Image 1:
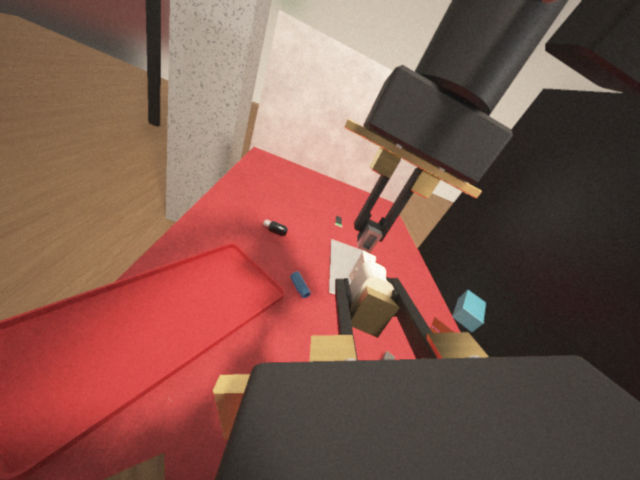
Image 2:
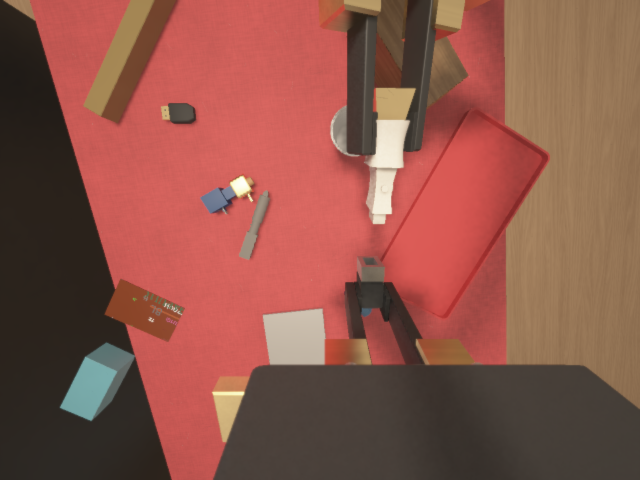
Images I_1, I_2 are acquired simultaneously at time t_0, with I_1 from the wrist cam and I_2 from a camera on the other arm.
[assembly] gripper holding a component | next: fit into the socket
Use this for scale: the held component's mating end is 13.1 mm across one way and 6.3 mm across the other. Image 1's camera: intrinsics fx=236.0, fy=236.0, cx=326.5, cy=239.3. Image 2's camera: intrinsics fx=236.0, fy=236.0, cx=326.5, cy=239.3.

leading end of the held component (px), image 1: [360, 262]
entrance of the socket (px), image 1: [369, 242]
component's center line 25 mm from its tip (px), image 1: [364, 279]
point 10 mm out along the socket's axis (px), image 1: [370, 248]
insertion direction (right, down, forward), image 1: [0.10, -0.48, 0.87]
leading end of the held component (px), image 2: [376, 220]
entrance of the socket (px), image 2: [370, 261]
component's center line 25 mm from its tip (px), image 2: [381, 174]
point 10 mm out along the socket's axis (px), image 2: [370, 243]
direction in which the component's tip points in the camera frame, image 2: [-0.02, 0.92, 0.39]
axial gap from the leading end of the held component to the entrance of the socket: 21.3 mm
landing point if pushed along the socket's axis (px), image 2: [374, 256]
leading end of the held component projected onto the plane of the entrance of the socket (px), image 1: [360, 247]

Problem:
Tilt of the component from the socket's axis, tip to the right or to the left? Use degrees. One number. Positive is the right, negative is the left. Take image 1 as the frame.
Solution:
-4.6

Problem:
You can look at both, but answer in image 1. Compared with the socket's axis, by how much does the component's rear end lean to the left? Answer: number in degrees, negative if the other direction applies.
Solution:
-4.6

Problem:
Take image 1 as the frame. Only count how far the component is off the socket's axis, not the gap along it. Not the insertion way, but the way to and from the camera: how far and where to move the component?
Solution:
4.4 mm closer to the camera

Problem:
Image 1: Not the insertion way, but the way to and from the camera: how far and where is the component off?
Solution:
4.4 mm too far from the camera

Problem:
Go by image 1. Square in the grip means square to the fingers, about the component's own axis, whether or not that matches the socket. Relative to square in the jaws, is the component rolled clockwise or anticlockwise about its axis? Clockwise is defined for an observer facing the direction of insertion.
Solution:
clockwise

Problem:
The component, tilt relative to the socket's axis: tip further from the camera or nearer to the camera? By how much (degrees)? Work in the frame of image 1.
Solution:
8.9 degrees further

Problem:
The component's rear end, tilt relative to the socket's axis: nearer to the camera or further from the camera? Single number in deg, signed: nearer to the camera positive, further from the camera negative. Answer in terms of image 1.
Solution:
8.9

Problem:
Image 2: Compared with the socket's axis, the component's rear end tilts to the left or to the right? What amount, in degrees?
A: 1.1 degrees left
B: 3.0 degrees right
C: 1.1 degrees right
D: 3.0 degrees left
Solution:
B
